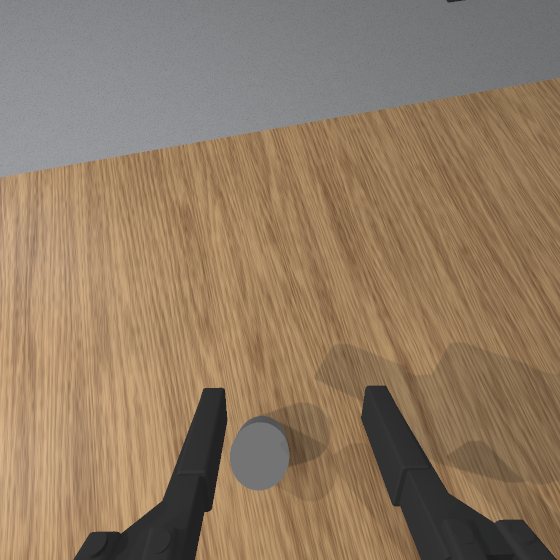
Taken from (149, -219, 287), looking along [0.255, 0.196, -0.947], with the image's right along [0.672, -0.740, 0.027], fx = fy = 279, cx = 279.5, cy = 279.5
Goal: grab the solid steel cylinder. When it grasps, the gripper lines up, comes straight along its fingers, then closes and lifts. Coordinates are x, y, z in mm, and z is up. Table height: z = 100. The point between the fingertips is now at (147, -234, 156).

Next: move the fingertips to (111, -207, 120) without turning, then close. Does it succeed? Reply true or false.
false

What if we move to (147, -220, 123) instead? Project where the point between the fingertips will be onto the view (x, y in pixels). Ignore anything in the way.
(271, 379)

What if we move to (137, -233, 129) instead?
(276, 411)
